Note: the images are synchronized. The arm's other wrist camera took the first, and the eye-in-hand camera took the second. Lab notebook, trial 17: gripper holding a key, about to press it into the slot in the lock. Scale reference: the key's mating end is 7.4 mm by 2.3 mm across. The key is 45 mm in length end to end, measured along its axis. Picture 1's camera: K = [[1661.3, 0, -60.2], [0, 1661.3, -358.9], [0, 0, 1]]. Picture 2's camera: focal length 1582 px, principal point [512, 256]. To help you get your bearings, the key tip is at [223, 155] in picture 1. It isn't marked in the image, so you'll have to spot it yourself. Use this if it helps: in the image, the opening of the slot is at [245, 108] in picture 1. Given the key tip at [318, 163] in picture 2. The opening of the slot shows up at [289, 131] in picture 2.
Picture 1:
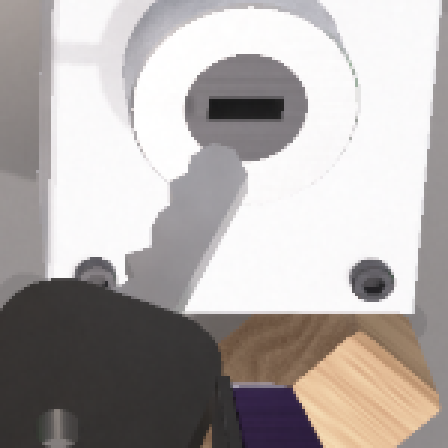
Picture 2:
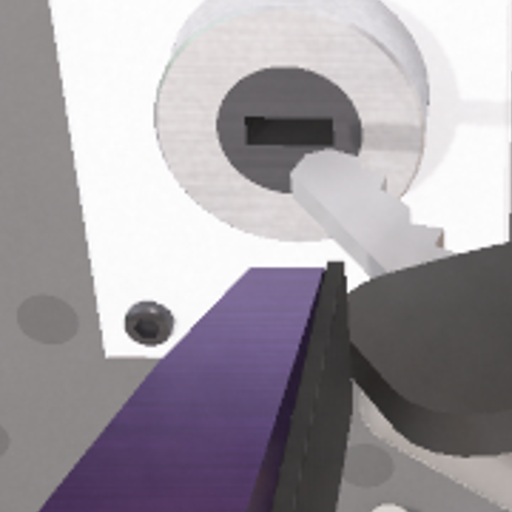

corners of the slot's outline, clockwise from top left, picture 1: [208, 96], [283, 96], [282, 120], [207, 120]
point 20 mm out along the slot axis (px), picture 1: [279, 221]
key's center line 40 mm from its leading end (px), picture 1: [62, 436]
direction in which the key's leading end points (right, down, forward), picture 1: [0.48, -0.35, 0.81]
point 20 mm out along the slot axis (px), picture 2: [261, 252]
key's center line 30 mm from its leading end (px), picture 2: [473, 311]
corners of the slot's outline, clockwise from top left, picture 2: [244, 116], [332, 118], [334, 146], [246, 144]
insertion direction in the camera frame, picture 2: [0.00, -0.56, 0.83]
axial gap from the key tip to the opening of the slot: 0.0073 m
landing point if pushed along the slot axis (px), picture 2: [326, 122]
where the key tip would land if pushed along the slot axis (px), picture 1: [213, 116]
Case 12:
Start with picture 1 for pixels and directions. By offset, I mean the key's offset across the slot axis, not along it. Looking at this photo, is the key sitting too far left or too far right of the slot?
It's sitting too far left.
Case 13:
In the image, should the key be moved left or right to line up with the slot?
Right
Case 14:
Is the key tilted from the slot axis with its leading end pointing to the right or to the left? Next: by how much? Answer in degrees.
right, 29°
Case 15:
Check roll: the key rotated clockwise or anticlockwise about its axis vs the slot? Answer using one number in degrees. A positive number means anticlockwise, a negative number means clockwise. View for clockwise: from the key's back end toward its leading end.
1
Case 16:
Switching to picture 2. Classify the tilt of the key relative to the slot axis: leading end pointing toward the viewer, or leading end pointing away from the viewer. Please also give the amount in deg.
away, 14°
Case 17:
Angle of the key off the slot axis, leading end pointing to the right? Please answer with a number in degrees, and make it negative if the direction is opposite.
-26
